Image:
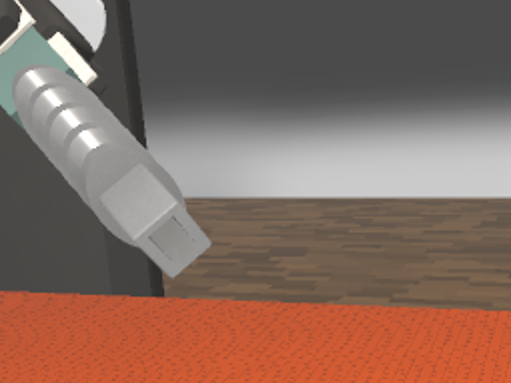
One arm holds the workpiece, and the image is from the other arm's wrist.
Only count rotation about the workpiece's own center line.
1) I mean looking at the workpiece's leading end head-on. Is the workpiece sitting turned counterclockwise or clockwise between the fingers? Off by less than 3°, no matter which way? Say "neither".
Clockwise

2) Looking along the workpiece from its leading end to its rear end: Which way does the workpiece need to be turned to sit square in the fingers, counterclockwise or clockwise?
Counterclockwise

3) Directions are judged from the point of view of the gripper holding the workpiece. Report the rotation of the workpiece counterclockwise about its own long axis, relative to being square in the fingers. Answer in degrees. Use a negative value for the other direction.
8

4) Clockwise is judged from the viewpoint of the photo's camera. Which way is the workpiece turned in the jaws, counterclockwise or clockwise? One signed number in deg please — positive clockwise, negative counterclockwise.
8
